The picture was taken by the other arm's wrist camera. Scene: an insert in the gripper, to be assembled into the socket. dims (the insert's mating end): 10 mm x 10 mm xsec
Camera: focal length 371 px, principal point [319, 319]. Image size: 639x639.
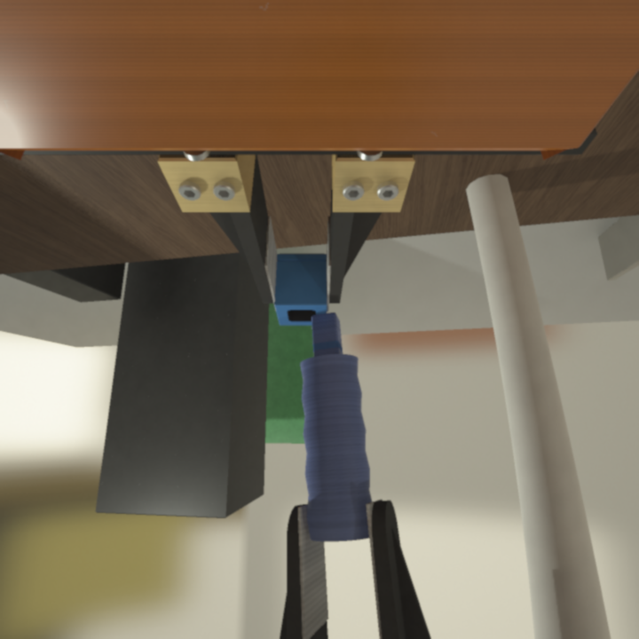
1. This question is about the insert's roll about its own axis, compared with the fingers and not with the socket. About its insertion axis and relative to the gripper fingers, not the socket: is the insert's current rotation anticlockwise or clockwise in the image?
clockwise
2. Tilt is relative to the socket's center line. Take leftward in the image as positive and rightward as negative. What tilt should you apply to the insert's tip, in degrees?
-4°
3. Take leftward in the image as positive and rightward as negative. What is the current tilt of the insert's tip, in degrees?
4°
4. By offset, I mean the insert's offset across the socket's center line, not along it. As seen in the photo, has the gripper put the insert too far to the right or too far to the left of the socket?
It has put it too far to the right.
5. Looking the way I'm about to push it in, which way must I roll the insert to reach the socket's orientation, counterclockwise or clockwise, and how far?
Clockwise, 14°.
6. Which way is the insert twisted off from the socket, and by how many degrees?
Counterclockwise, 14°
